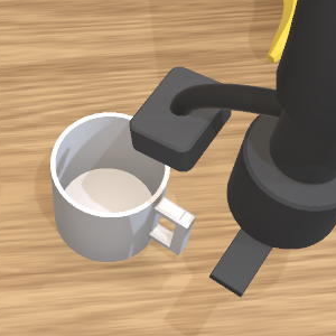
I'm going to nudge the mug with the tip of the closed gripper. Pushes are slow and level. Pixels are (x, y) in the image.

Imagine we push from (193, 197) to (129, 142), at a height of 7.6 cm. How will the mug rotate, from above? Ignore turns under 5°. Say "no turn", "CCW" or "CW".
CCW
